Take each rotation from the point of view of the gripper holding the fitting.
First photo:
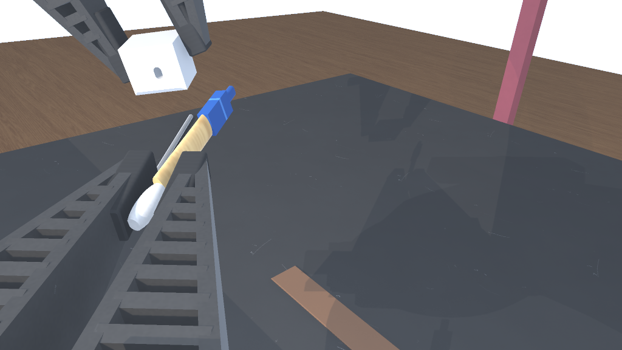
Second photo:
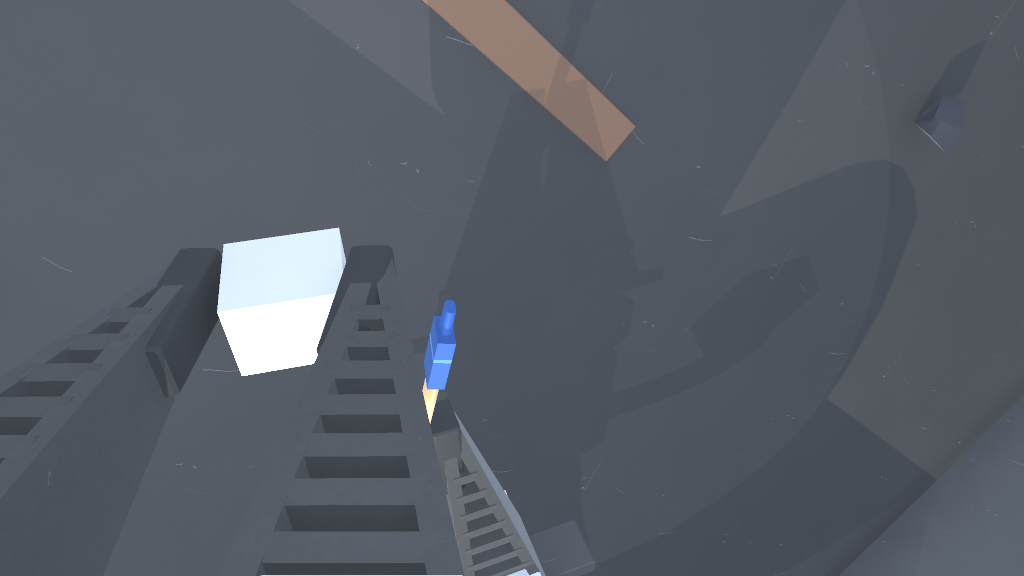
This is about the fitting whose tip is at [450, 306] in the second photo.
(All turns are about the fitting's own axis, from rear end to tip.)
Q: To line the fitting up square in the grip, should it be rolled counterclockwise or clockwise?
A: clockwise

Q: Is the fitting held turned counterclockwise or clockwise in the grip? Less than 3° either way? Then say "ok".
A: counterclockwise

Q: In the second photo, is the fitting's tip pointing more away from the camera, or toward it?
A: toward
